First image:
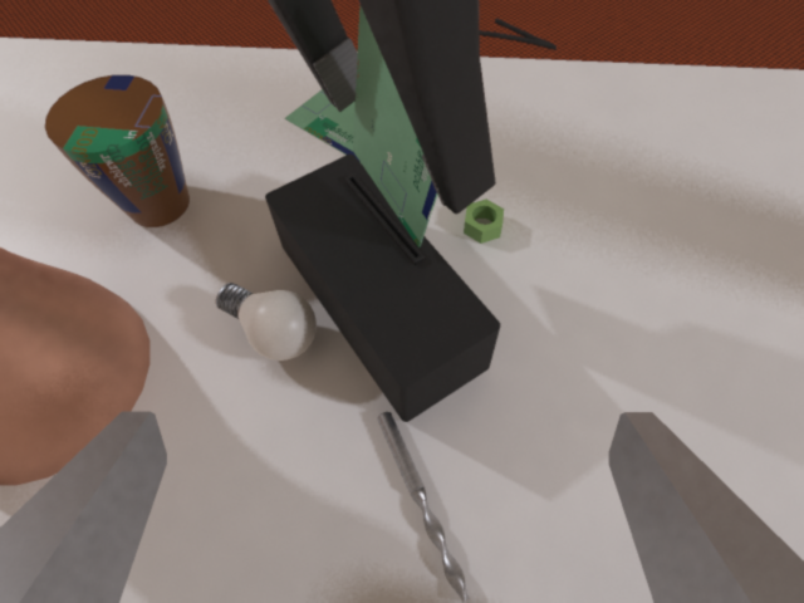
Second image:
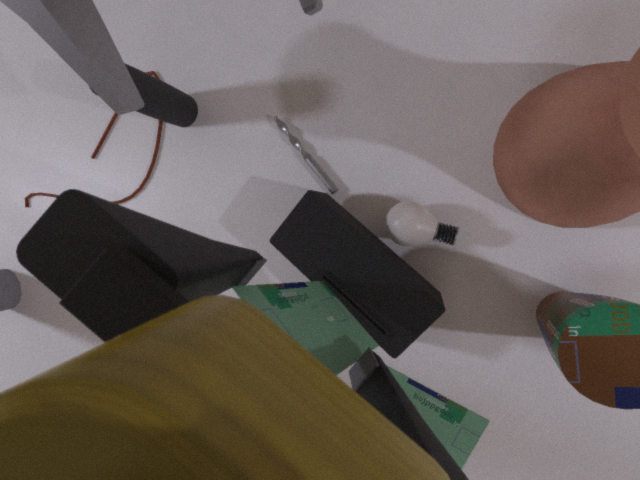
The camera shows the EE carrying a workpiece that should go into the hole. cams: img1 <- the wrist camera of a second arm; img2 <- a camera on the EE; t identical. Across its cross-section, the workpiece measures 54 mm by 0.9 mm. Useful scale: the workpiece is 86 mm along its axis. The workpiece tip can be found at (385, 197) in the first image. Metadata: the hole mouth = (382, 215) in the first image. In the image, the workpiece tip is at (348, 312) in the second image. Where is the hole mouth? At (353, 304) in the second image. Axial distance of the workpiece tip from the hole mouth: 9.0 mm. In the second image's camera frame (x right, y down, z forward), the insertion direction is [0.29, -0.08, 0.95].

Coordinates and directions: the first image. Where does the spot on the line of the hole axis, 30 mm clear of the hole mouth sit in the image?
(378, 166)
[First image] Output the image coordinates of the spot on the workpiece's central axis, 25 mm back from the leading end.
(391, 165)
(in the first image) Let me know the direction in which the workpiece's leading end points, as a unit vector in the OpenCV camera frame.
[-0.11, 0.33, 0.94]
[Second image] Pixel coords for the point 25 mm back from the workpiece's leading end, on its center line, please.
(332, 316)
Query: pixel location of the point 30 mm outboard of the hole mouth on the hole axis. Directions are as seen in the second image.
(343, 318)
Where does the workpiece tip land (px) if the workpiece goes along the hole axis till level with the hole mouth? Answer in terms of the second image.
(351, 307)
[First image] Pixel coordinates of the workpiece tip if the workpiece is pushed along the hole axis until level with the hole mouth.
(386, 211)
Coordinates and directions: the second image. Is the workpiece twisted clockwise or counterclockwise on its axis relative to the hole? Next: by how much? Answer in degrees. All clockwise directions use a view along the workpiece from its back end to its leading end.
1° clockwise
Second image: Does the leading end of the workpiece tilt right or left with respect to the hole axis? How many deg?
11° right
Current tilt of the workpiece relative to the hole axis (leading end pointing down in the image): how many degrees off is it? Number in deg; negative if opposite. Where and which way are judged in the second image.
+9
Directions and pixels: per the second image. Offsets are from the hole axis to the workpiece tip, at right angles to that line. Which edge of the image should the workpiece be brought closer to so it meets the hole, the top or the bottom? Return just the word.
top
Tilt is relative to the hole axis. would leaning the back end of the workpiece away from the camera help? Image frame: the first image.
yes
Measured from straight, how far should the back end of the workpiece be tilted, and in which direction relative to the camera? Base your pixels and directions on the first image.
13°, away from the camera
